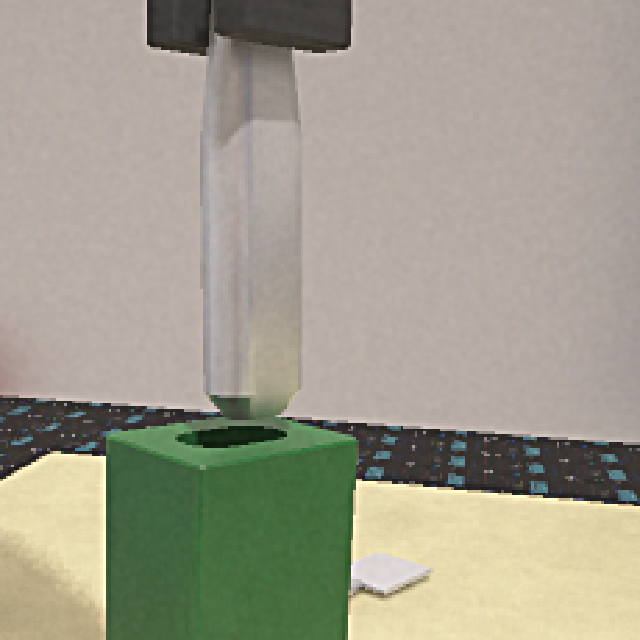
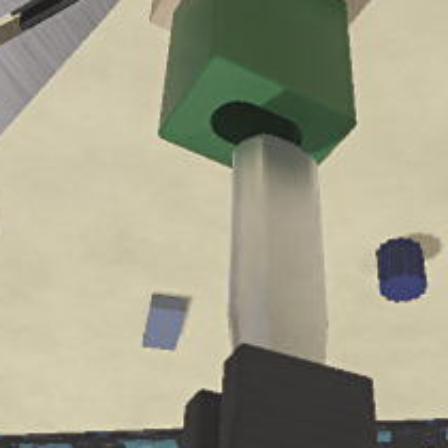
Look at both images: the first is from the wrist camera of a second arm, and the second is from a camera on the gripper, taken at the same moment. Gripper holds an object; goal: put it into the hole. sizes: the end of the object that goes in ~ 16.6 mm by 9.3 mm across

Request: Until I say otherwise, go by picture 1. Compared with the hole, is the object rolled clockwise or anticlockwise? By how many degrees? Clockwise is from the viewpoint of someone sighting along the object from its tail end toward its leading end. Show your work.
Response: Across its leading end, its midline runs from (229, 419) to (276, 410)
Matched to the hole, that would run from (228, 419) to (278, 411)
So it's rolled about 3° anticlockwise
Answer: 3 degrees anticlockwise
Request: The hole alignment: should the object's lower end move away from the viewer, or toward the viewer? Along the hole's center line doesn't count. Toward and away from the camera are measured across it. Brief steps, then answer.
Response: Picture 1: leading end at (253, 415), hole at (232, 436)
Picture 2: leading end at (275, 149), hole at (256, 130)
Let g be the gap along the axis, d the offset away from picture 1's camera, and s the offset to the right in picture 1
s ≈ 3.1 mm
In picture 1 it looks 3.2 mm out along the axis: 0.97 g + 0.22 d = 3.2
In picture 2 it looks 3.5 mm across the axis (right is positive): 0.94 d + 0.33 s = 3.5
Solving: g = 2.7 mm, d = 2.6 mm
Answer: Toward
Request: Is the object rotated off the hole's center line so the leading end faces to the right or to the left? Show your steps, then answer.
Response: Leading end at (253, 415)
30 mm back along its center line: (252, 210)
If it were straight, that would be at (260, 210)
The difference has a component of 8.3 px to the left
At about 6.97 px/mm, that's 8.3 / 6.97 = 1.2 mm
Its tail end leans asin(1.2 / 30) = 2° that way, so its leading end points to the right
Answer: Right
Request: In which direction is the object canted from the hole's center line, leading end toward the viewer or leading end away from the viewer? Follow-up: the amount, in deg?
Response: 1 degree toward
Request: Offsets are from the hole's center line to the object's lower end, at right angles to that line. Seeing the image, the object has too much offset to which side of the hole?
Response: The right
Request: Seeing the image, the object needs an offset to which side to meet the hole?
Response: The left
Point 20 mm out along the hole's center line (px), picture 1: (236, 300)
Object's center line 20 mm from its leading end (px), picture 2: (276, 228)
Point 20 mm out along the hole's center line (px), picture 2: (255, 211)
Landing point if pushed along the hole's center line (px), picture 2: (275, 139)
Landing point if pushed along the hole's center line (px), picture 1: (253, 432)
